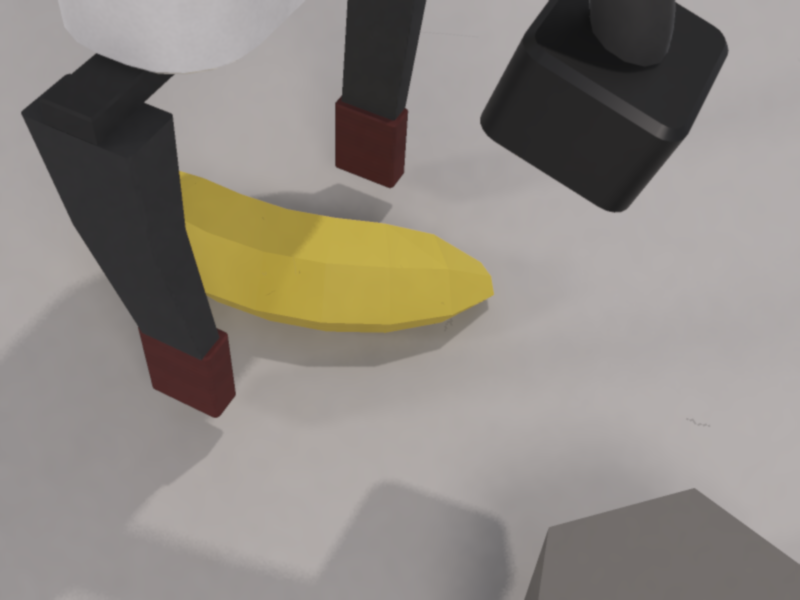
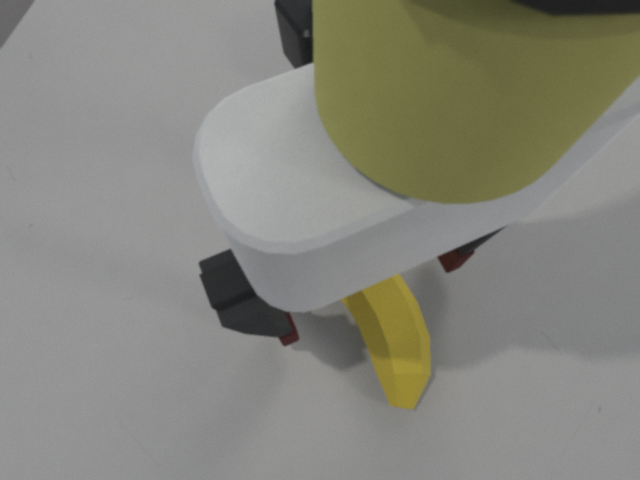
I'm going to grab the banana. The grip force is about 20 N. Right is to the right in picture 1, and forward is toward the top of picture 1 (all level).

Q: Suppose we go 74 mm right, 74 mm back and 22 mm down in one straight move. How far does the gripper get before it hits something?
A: About 37 mm
